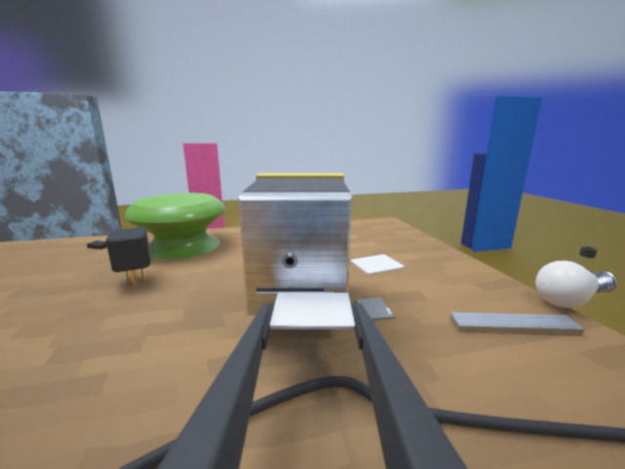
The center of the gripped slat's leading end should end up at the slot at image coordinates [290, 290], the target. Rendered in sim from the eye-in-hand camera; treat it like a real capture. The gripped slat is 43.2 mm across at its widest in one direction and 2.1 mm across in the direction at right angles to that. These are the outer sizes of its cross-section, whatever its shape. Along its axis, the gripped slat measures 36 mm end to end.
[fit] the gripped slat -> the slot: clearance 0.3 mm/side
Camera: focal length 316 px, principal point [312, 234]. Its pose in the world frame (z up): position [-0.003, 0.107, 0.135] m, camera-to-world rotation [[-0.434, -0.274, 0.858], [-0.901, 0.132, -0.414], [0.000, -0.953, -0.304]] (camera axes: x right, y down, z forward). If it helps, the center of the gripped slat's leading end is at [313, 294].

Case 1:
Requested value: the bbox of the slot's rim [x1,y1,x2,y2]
[256, 288, 324, 292]

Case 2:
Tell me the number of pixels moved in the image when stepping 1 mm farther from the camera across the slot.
1.4

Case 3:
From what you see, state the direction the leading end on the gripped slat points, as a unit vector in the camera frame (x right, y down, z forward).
[0.01, -0.28, 0.96]

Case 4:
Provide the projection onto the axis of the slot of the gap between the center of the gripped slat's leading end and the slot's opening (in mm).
4.6

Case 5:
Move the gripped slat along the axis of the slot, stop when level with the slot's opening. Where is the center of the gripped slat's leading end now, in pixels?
[313, 290]

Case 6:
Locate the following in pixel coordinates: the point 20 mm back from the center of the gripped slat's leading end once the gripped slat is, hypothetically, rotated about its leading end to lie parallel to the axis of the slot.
[313, 311]

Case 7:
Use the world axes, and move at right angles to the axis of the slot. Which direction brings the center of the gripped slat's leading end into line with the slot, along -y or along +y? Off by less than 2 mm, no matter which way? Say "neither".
+y

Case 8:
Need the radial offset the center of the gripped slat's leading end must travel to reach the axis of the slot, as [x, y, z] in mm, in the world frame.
[6.2, 12.8, 0.1]

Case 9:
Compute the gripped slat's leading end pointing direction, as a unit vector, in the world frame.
[0.90, -0.45, -0.02]

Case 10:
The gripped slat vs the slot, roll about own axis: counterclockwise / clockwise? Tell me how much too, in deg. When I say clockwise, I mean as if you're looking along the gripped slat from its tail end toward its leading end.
0°

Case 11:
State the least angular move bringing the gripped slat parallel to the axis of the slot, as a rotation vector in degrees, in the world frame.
[-1, -1, 1]

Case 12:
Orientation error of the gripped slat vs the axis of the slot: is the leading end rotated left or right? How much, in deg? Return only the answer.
1° right

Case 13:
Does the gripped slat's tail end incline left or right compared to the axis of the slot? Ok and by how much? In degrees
1° left
